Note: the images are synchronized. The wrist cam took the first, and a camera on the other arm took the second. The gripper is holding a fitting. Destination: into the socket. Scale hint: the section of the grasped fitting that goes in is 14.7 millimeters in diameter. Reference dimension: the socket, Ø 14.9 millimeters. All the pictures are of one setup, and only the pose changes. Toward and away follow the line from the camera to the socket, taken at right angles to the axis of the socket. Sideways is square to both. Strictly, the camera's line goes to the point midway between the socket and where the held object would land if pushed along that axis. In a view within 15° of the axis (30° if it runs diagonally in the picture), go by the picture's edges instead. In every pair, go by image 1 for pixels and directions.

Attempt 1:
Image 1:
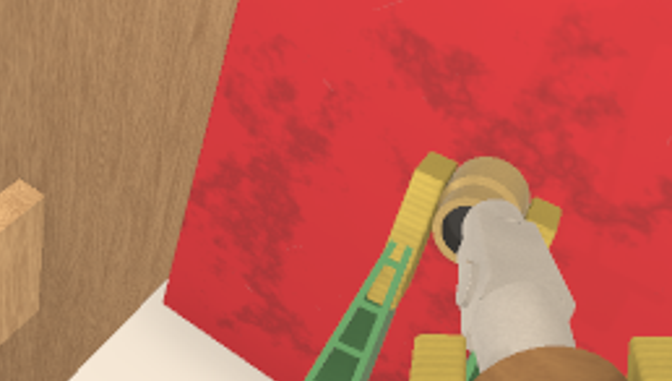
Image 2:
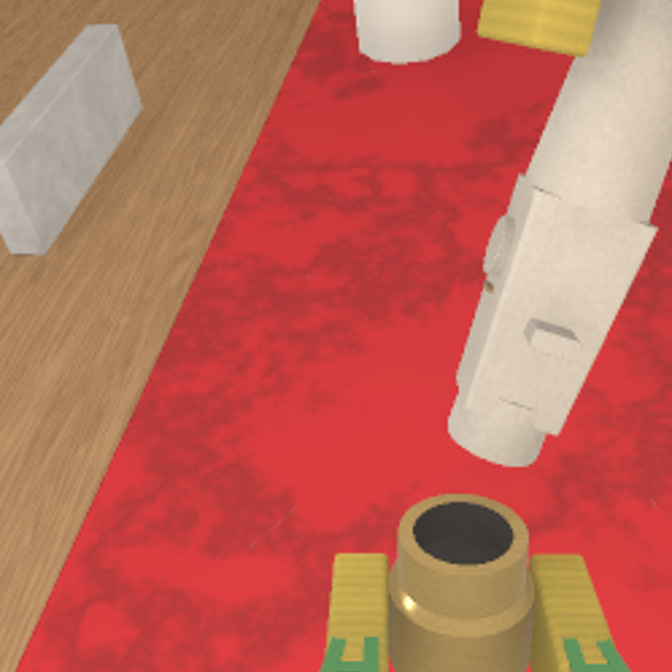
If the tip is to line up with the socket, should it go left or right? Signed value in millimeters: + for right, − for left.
-4.2

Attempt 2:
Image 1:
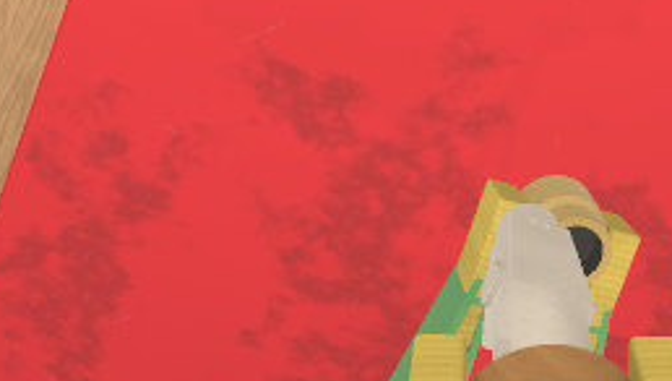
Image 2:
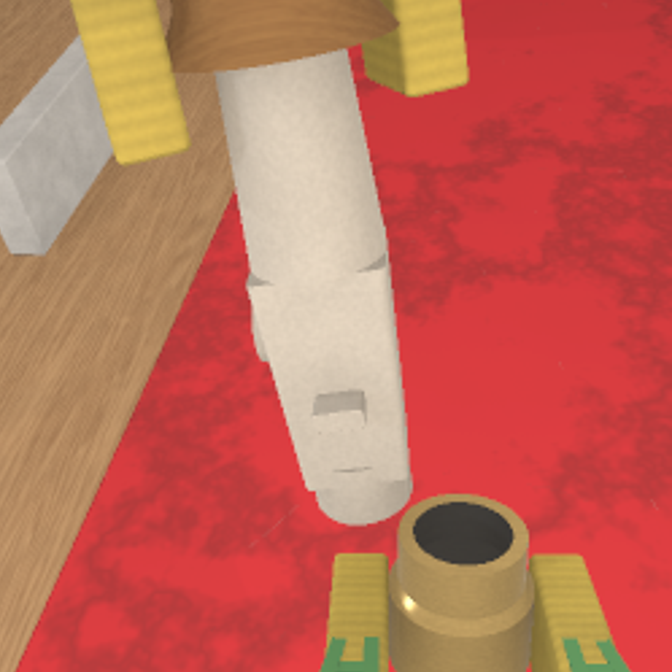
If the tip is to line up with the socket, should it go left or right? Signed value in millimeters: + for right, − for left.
7.3

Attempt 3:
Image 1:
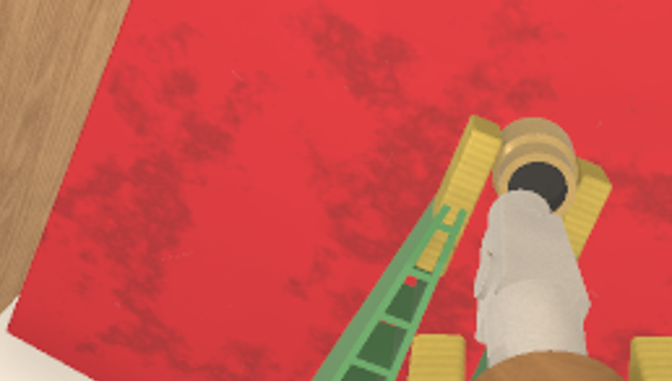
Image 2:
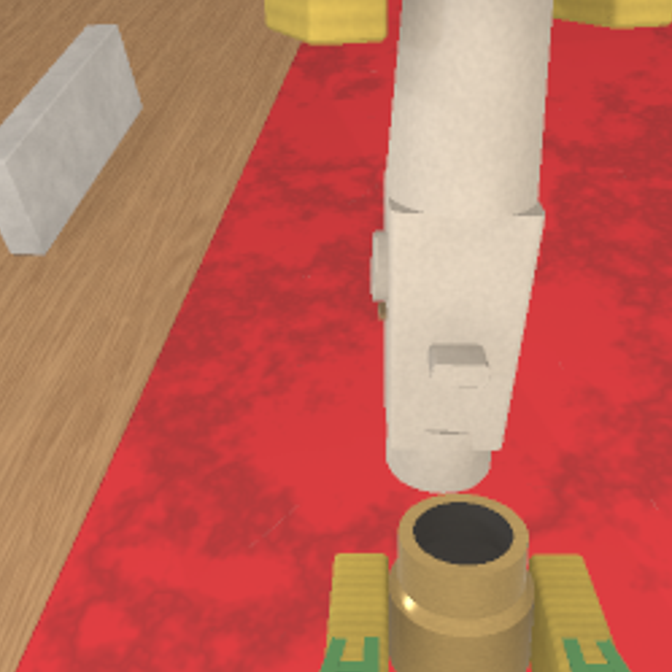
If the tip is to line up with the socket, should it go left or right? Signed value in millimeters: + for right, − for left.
5.0

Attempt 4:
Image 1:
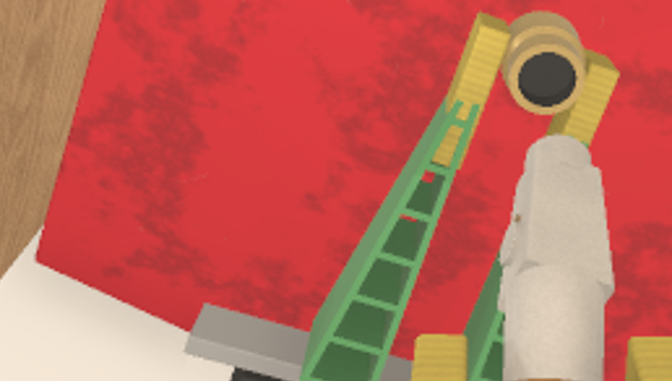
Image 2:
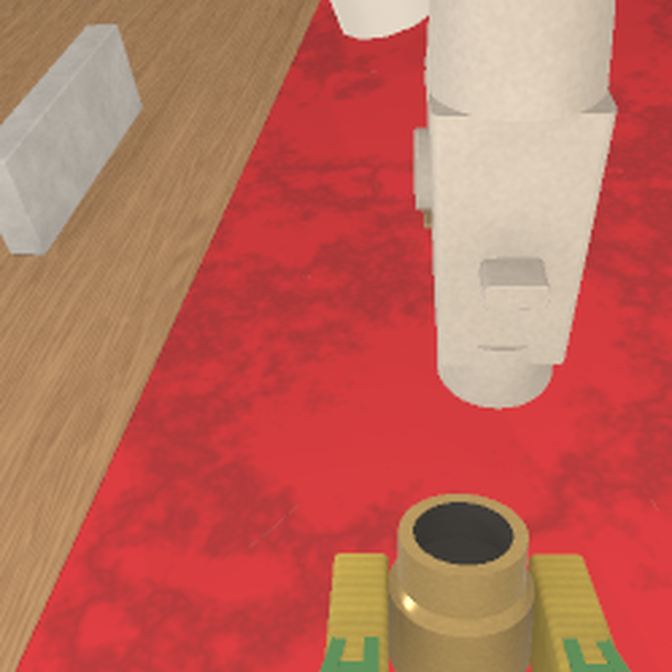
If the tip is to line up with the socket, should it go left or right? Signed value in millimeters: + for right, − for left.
1.5

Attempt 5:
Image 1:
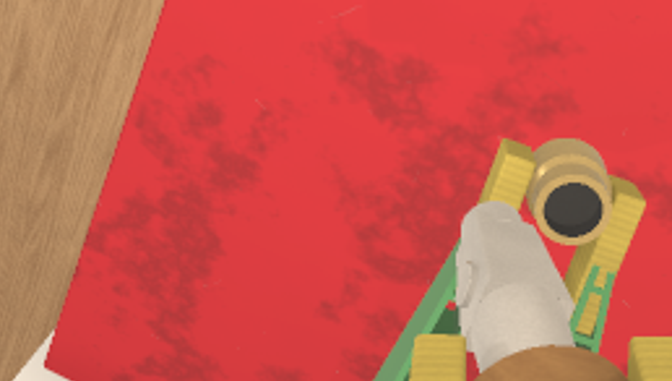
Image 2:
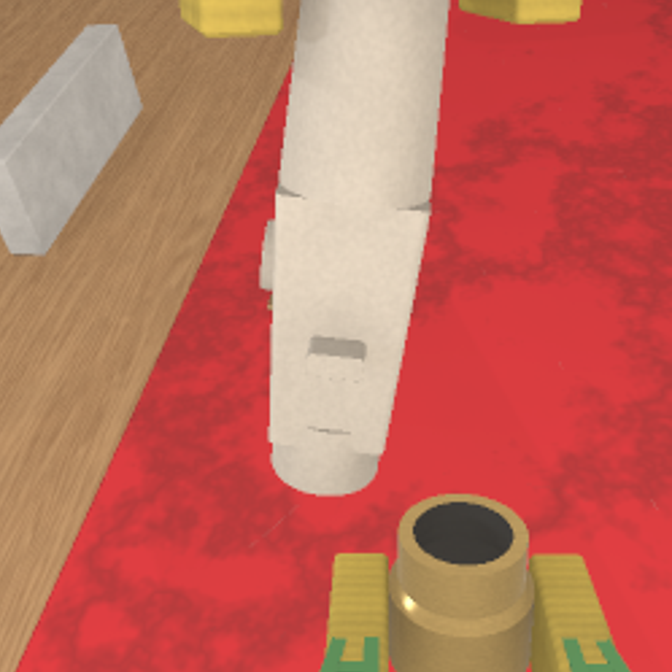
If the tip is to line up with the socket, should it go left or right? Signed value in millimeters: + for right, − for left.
20.0
